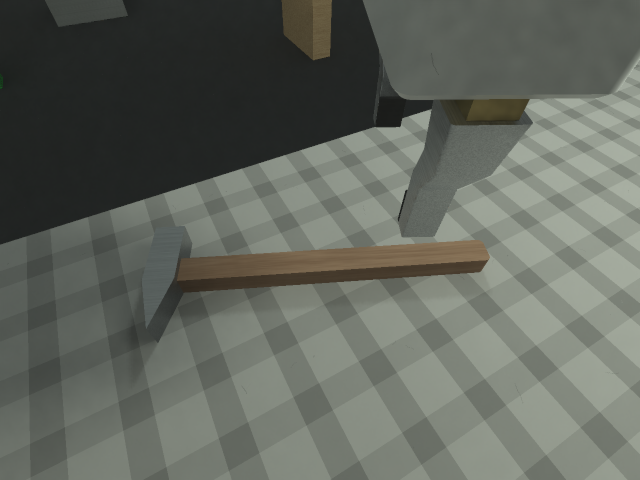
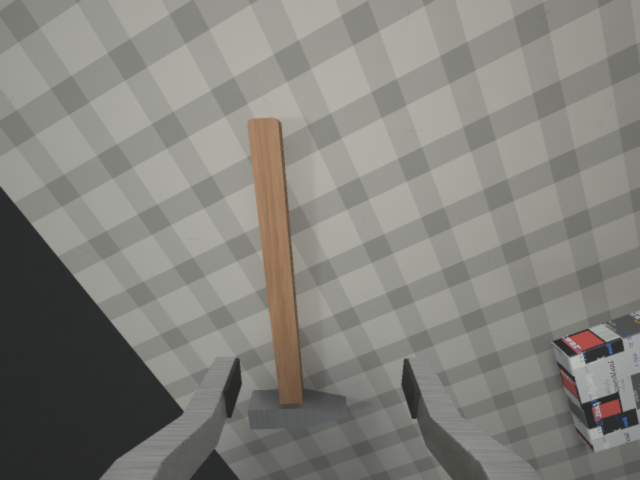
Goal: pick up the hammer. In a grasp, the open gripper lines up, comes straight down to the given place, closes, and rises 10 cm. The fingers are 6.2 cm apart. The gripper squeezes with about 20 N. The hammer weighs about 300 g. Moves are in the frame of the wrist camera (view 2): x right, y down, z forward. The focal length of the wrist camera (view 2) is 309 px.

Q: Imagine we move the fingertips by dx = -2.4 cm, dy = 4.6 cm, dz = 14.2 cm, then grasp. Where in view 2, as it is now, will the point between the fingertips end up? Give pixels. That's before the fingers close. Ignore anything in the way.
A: (291, 354)

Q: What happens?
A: It's held firmly, and lifts cleanly.

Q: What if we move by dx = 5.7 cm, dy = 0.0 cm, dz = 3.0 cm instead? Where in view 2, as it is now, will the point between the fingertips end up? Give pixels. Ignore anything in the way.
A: (440, 344)

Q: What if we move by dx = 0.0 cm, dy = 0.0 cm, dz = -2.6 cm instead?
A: (321, 407)

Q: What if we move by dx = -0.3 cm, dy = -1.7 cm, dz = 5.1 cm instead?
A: (315, 301)

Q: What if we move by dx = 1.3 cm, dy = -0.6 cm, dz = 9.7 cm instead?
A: (339, 303)
